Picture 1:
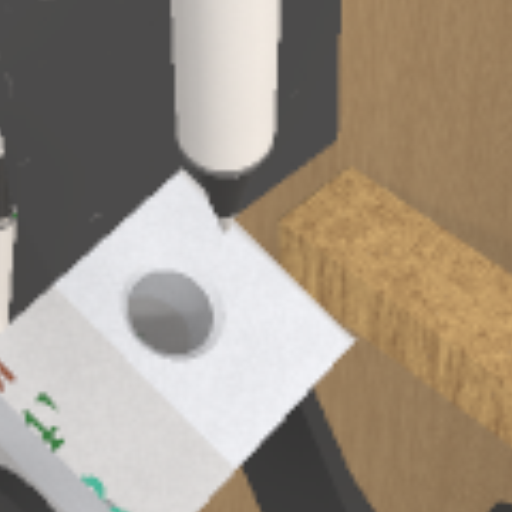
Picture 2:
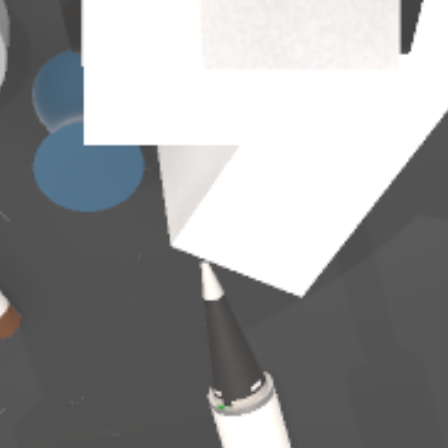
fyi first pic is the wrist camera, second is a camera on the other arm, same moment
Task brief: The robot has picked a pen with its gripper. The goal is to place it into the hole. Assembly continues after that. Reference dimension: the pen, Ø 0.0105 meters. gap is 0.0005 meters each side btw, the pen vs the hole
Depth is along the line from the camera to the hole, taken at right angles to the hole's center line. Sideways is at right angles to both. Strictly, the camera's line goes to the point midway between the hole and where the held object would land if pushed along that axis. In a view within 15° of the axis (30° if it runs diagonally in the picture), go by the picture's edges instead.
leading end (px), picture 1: (225, 228)
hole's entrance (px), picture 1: (173, 308)
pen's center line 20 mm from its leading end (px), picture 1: (225, 147)
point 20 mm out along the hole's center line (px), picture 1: (229, 241)
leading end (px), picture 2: (204, 262)
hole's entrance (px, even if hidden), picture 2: (209, 130)
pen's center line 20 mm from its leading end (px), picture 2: (235, 372)
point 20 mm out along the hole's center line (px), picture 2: (209, 263)
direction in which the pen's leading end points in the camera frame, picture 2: [-0.24, -0.90, -0.36]
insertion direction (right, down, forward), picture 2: [0.00, -0.99, -0.11]
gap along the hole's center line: 20.1 mm
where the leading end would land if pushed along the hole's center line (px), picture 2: (203, 129)
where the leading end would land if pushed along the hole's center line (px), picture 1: (170, 295)
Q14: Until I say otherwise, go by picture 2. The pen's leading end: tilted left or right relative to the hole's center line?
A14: left
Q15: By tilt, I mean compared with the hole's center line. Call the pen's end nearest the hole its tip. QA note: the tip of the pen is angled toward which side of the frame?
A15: Left
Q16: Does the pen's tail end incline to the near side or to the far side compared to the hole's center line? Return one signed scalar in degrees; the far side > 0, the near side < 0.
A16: 14.9
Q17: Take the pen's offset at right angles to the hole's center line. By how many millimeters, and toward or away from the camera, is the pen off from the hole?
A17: 1.4 mm away from the camera.
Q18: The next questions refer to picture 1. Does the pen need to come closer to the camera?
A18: Yes.
